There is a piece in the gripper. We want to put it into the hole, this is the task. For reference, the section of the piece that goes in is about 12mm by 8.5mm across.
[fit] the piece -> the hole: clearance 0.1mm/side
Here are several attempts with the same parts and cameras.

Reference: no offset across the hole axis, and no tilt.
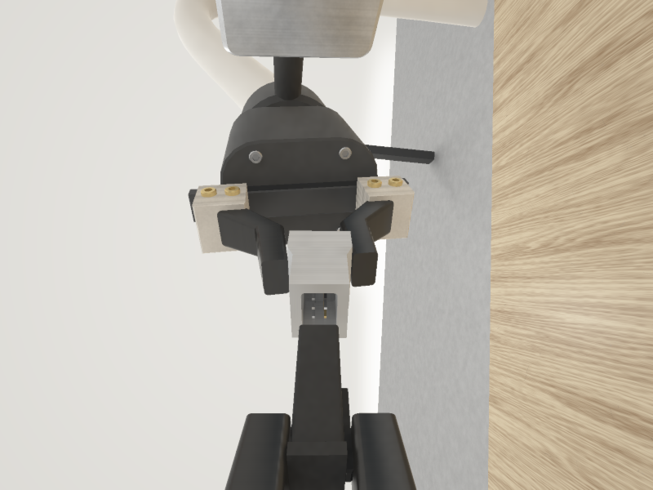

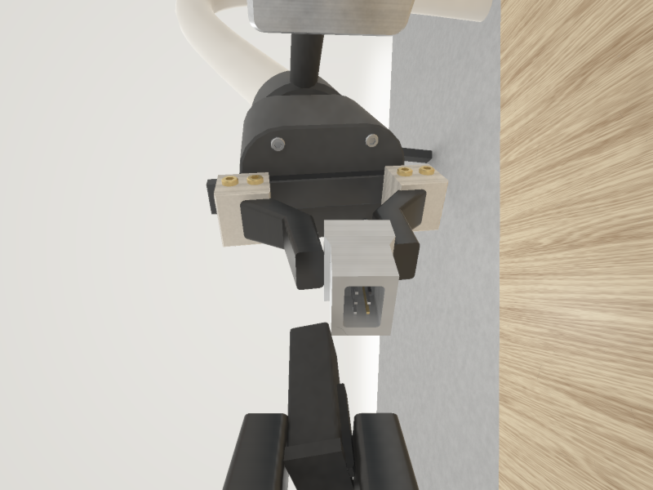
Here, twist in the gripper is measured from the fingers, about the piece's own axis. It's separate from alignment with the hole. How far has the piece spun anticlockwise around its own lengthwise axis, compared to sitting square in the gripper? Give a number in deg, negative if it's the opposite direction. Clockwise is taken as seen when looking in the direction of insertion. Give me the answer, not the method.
11

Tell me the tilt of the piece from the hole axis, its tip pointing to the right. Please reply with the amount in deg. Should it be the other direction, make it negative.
-3

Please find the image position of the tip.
(314, 343)

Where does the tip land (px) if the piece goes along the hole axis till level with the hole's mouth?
(314, 328)

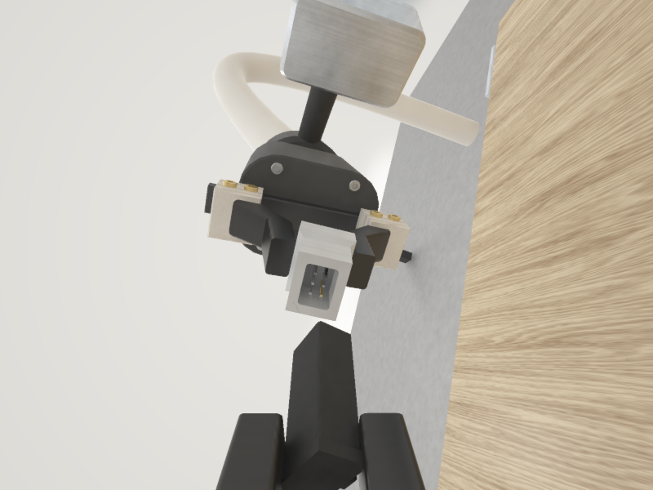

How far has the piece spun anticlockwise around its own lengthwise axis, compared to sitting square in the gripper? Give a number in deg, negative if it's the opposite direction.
-31

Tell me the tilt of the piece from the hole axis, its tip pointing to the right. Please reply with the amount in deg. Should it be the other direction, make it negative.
-2

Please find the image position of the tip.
(321, 343)

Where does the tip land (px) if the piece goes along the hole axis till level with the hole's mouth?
(323, 304)

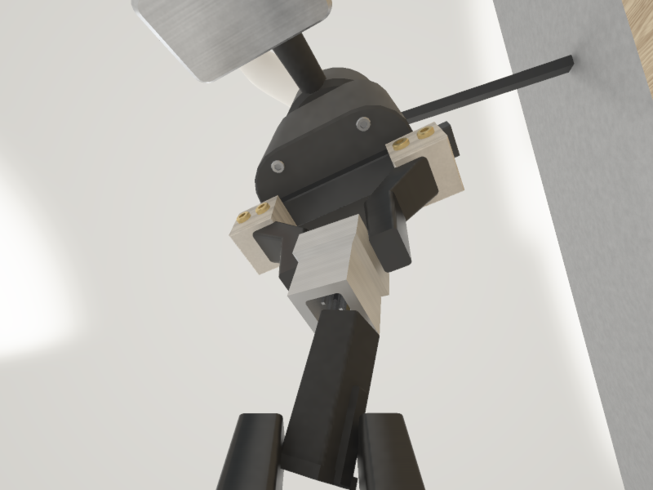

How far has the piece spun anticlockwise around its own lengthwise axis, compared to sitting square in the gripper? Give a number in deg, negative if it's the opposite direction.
30

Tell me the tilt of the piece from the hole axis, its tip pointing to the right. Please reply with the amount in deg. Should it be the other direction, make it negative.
5

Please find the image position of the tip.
(351, 322)

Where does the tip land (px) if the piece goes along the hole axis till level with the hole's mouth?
(353, 308)

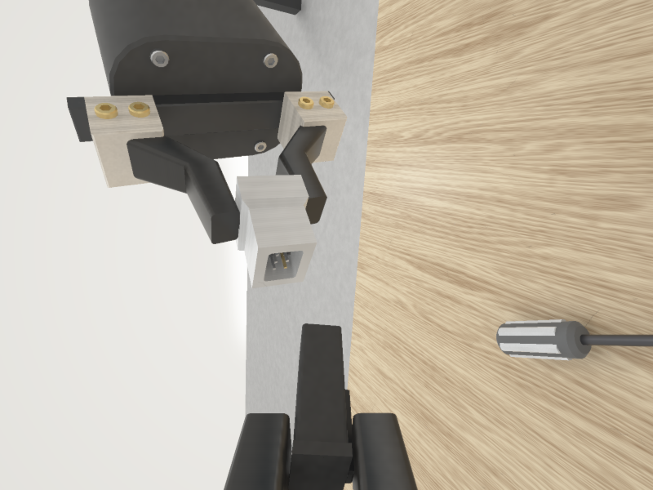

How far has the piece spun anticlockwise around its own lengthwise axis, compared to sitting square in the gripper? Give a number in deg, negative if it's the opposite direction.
-6

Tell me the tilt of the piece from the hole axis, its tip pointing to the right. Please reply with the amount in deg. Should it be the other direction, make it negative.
14

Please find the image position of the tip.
(319, 343)

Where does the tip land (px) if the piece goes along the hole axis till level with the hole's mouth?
(296, 264)

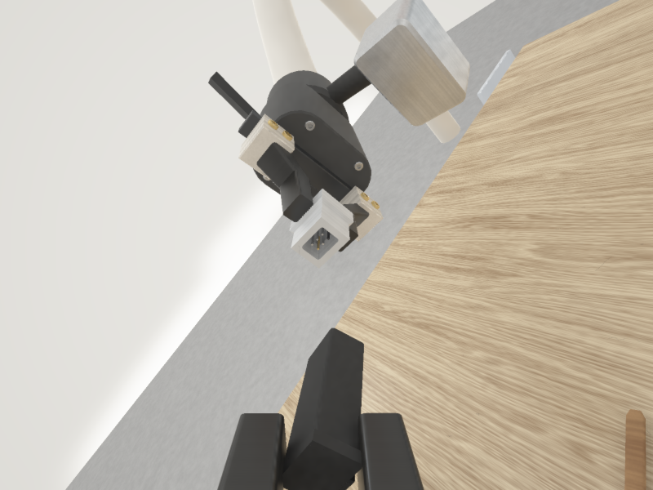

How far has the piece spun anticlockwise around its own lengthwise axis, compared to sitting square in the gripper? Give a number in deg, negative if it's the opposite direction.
-28

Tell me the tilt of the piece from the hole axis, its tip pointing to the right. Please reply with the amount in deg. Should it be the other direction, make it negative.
6

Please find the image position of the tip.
(335, 351)

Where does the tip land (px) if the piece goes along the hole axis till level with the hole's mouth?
(335, 226)
